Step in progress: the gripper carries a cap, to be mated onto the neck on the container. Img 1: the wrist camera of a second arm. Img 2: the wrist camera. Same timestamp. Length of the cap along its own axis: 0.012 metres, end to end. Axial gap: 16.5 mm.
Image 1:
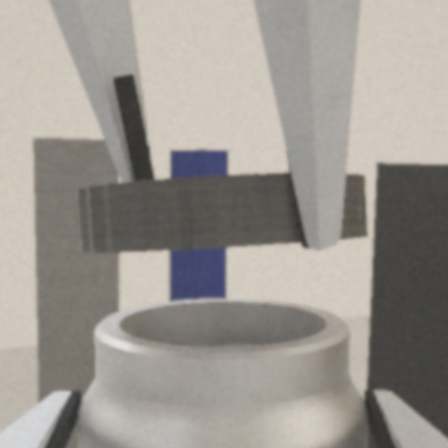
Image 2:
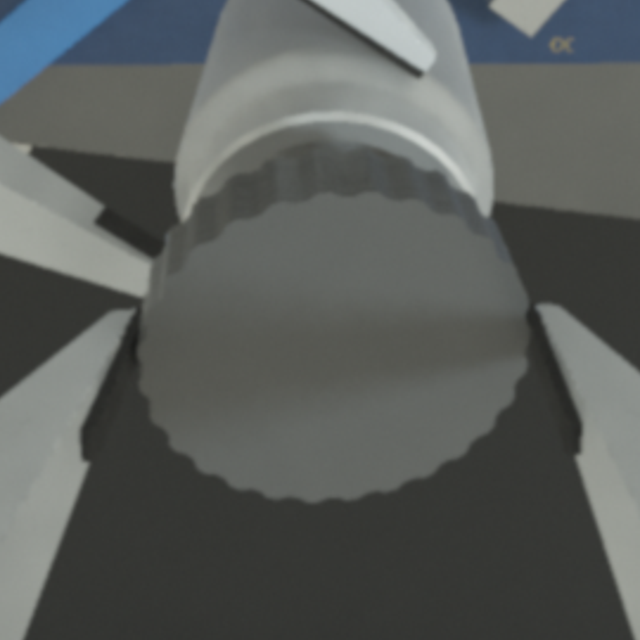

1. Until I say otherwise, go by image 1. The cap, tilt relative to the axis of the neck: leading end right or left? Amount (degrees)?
right, 3 deg
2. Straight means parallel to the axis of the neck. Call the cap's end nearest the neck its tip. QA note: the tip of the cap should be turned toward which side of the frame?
Left
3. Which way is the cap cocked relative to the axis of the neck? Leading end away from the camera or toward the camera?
toward
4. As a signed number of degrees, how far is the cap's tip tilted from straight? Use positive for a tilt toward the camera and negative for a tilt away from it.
+5°
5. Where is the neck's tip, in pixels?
[223, 321]
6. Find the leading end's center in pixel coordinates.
[224, 244]
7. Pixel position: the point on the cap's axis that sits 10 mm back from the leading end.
[221, 196]
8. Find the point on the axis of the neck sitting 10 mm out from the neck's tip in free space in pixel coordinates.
[223, 274]
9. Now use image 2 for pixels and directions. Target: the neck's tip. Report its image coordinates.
[333, 249]
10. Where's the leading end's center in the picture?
[331, 309]
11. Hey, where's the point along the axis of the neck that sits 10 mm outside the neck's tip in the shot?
[332, 283]
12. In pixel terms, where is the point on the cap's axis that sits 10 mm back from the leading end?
[338, 350]
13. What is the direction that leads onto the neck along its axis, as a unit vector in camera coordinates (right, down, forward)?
[-0.03, -0.46, 0.89]
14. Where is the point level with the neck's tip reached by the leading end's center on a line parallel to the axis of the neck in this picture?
[333, 250]
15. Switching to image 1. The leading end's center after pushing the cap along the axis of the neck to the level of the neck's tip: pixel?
[224, 321]
